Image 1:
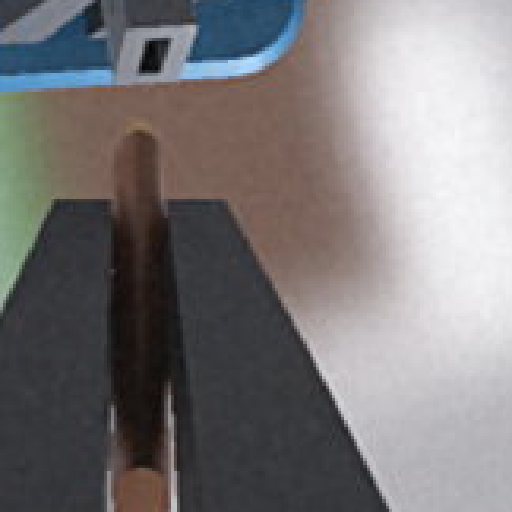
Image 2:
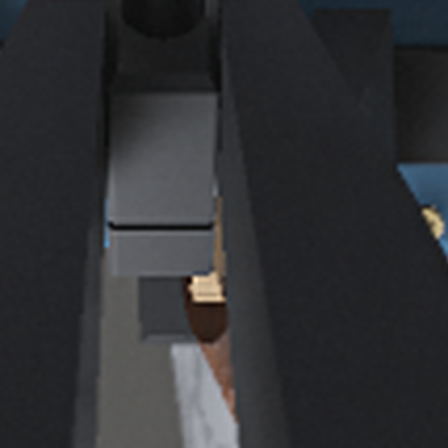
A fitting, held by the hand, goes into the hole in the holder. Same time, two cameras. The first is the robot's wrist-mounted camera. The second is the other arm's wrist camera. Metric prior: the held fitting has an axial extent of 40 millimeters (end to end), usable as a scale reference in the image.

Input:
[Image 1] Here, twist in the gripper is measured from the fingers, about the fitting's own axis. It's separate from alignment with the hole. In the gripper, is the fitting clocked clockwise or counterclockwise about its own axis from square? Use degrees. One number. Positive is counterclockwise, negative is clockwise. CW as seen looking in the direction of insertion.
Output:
0

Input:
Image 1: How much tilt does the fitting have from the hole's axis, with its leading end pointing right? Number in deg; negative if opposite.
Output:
6

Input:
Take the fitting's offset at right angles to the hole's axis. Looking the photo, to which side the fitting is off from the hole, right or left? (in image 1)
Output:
Left

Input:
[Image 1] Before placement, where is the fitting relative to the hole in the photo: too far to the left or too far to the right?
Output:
It's too far to the left.

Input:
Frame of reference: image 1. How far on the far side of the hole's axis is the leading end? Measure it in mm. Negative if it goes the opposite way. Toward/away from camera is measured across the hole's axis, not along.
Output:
-5.1

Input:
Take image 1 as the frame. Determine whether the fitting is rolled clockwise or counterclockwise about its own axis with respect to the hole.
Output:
Counterclockwise

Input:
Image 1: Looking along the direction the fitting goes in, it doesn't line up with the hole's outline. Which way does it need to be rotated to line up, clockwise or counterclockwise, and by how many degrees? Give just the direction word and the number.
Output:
clockwise 6

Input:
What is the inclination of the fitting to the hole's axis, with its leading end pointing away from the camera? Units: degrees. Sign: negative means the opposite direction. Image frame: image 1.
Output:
15

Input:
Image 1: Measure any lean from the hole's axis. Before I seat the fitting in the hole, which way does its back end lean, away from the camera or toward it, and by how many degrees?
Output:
Toward the camera, by 15 degrees.

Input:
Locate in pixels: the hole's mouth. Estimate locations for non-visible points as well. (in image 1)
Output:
(153, 56)

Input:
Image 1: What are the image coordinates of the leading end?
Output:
(138, 136)

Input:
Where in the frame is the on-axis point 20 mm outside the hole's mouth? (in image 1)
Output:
(180, 220)

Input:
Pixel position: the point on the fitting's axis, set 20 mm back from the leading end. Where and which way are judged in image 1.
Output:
(139, 300)

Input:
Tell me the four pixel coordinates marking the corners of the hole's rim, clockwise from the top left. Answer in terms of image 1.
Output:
(146, 39), (172, 37), (160, 73), (136, 75)

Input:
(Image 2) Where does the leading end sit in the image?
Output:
(205, 232)

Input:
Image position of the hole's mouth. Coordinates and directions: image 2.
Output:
(160, 198)

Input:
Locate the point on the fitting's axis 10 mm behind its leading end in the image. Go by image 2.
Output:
(219, 268)

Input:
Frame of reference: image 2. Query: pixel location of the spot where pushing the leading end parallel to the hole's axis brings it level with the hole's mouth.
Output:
(208, 152)

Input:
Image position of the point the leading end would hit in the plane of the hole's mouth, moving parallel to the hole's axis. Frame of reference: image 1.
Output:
(123, 41)
